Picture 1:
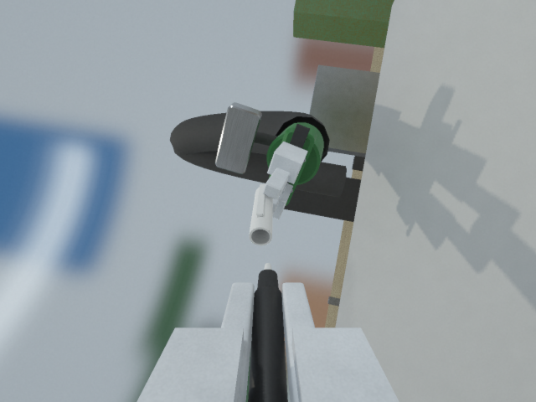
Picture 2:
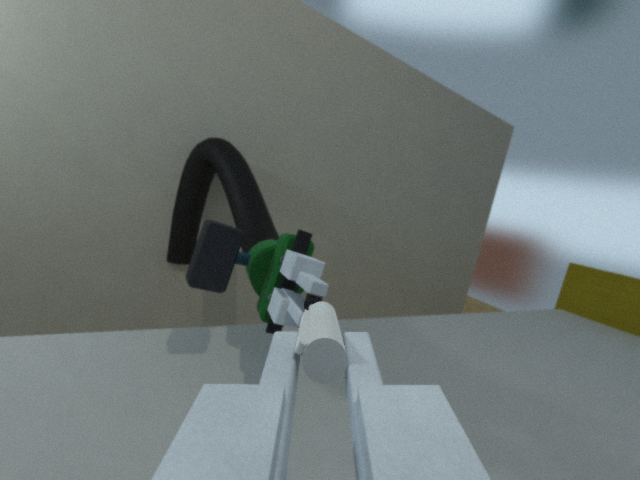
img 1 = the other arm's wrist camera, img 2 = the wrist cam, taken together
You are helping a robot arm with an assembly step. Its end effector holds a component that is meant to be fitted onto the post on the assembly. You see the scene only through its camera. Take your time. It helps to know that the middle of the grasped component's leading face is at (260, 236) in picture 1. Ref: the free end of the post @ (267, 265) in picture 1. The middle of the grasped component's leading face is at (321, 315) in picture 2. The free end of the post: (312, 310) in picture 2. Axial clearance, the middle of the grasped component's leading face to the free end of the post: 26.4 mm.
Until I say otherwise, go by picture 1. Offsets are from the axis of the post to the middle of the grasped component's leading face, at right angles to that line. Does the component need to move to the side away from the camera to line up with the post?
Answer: No
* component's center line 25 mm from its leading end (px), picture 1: (262, 213)
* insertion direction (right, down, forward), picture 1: [0.00, 0.52, -0.86]
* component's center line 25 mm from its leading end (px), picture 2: (322, 331)
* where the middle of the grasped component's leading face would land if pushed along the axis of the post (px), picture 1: (259, 271)
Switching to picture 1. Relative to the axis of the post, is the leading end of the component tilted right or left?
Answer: left
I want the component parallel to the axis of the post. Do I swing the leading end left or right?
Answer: right
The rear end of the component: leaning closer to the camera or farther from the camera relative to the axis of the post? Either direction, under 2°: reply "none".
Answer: none
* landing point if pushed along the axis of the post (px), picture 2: (321, 305)
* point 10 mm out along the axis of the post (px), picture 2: (311, 314)
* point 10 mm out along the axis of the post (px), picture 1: (267, 250)
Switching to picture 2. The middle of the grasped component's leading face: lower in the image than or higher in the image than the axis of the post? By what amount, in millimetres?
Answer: 2.9 mm higher
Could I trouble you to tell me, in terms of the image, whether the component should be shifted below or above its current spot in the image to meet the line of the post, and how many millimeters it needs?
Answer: Below, 2.9 mm
